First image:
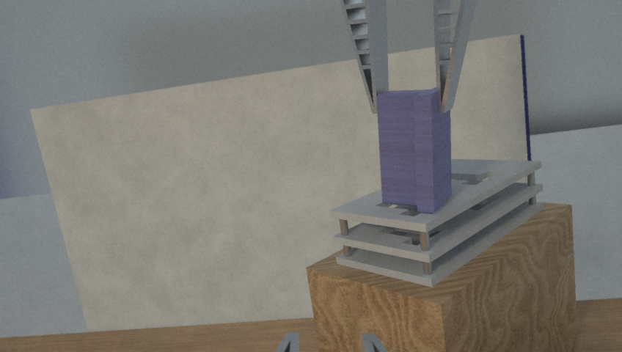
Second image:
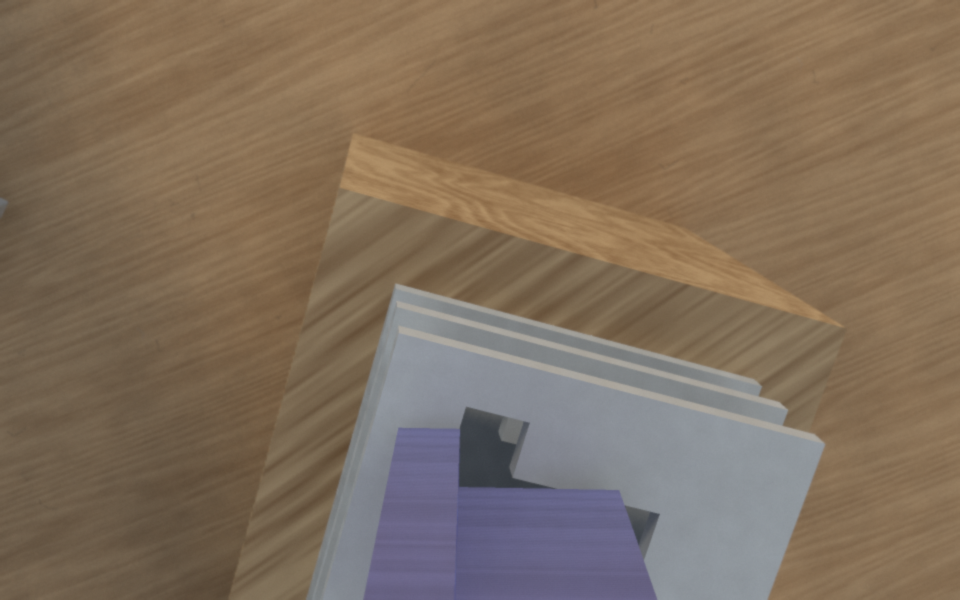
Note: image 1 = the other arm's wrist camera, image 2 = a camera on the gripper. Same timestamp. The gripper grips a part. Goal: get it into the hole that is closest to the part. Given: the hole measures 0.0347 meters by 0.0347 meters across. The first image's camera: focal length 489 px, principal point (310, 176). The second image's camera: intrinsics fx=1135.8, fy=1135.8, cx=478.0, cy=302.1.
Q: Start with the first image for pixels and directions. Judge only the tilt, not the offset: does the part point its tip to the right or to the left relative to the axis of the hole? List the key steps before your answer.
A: Tip at (414, 202)
50 mm back along its center line: (411, 116)
If it were straight, that would be at (405, 116)
The difference has a component of 6.1 px to the right
At about 1.84 px/mm, that's 6.1 / 1.84 = 3.3 mm
Its back end leans asin(3.3 / 50) = 4° that way, so its tip points to the left
=> left
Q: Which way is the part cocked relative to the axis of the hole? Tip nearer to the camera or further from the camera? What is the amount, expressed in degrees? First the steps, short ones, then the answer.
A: If it were straight, the part would be seen about 74° from end-on
It's seen about 71° from end-on
Its back end leans 74 - 71 = 3° nearer to the camera, so its tip points further from the camera
=> further, 3 deg
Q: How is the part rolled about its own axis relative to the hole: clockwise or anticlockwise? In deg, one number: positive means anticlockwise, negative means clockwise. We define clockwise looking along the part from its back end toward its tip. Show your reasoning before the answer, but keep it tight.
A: Across its tip, its midline runs from (389, 200) to (441, 204)
Matched to the hole, that would run from (392, 198) to (438, 207)
So it's rolled about 15° anticlockwise
=> 15
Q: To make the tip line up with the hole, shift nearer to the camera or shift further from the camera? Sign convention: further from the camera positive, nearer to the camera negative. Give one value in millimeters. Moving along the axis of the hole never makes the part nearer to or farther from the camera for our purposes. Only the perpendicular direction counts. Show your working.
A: The first image: tip at (414, 202), hole at (406, 204)
The second image: tip at (507, 531), hole at (540, 535)
Let g be the gap along the axis, d the offset away from the first image's camera, and s the offset to the right in the first image
s ≈ 4.6 mm
In the first image it looks 0.8 mm out along the axis: 0.96 g + 0.28 d = 0.8
In the second image it looks -2.1 mm out along the axis: 0.44 g + 0.9 d + 0.05 s = -2.1
Solving: g = 1.9 mm, d = -3.5 mm
=> 3.5
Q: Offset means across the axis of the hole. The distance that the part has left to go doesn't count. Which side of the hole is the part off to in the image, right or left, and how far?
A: Right, 4.6 mm
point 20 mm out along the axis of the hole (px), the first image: (402, 171)
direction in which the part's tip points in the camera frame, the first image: [0.09, 0.96, 0.26]
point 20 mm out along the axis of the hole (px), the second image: (560, 596)
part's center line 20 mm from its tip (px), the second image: (511, 589)
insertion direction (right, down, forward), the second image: [-0.09, -0.23, 0.97]
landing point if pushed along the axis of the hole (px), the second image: (505, 526)
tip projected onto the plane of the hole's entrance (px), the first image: (414, 205)
